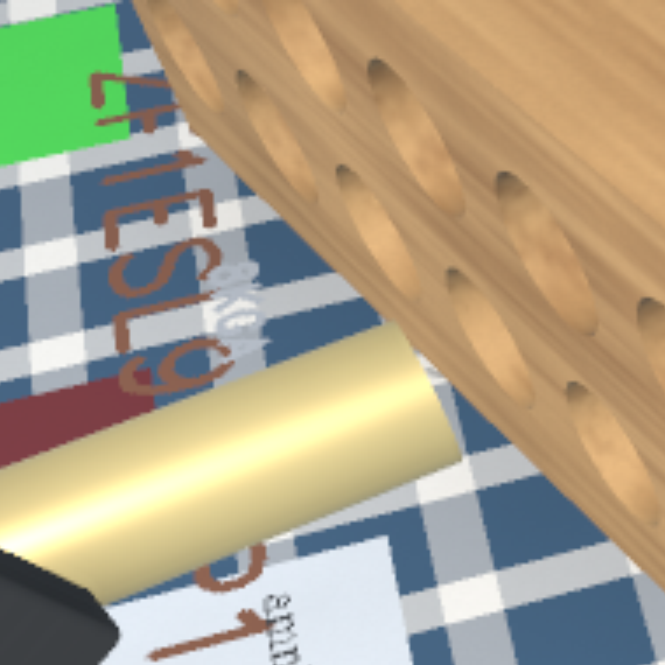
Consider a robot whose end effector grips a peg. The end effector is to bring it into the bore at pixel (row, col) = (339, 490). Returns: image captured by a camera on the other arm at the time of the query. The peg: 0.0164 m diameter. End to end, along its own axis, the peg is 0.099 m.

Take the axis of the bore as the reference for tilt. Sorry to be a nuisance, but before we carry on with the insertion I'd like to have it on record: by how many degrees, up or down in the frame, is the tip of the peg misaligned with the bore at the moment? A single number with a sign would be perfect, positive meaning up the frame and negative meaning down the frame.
-5.2°
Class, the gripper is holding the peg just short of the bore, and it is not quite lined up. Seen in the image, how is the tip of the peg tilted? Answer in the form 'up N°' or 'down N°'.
down 5.2°
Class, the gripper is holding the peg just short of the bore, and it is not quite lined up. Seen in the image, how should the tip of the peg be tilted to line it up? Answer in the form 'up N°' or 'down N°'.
up 5.2°
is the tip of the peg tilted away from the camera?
no
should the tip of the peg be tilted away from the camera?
yes
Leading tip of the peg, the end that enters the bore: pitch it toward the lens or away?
Away
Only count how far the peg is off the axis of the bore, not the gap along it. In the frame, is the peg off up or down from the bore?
down
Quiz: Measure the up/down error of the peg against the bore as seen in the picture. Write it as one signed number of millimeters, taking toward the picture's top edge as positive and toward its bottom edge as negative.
-2 mm
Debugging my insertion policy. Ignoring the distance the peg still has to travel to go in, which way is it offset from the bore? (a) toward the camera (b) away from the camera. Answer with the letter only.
a
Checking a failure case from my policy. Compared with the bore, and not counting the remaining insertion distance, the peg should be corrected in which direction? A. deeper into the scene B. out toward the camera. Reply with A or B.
A
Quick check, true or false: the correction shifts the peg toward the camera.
False
